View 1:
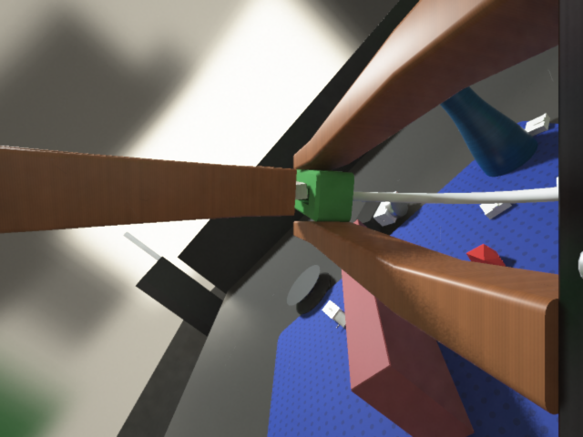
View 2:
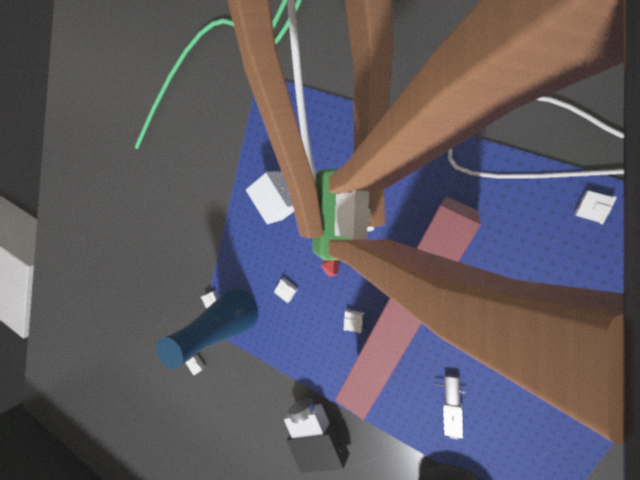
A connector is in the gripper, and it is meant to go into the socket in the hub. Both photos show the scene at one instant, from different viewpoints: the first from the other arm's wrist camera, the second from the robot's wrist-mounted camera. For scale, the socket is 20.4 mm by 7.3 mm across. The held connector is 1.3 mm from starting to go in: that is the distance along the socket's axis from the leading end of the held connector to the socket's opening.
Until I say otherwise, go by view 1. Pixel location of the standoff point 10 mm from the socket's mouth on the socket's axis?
(282, 194)
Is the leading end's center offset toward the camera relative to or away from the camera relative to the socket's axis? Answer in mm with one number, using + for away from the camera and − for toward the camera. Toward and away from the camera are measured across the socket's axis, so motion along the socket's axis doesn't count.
+0.6
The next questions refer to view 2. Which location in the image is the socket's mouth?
(345, 213)
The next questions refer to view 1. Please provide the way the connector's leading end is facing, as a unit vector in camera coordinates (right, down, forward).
[0.95, -0.14, 0.27]
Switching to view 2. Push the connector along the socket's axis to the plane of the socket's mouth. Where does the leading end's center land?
(340, 214)
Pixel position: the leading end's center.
(341, 214)
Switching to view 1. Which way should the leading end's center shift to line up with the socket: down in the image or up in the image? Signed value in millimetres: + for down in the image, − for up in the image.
+2.7
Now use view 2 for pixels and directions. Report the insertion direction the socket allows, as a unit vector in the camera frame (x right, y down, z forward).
[-0.28, -0.16, 0.95]
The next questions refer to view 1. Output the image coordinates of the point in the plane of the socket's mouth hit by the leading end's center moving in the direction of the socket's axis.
(303, 189)
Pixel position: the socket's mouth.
(303, 194)
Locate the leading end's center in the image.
(300, 188)
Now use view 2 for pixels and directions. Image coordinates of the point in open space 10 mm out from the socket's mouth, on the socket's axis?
(353, 214)
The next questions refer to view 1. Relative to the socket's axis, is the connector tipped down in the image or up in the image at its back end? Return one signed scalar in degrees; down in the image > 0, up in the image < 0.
+8
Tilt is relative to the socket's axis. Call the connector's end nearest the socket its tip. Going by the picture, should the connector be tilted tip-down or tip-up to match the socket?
tip-down
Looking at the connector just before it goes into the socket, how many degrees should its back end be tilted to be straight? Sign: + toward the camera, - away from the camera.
-4°
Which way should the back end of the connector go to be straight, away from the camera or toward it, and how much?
Away from the camera, 4 degrees.
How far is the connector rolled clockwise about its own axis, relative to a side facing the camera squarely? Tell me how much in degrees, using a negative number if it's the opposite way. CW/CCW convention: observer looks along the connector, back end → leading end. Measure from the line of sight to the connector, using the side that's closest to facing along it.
+7
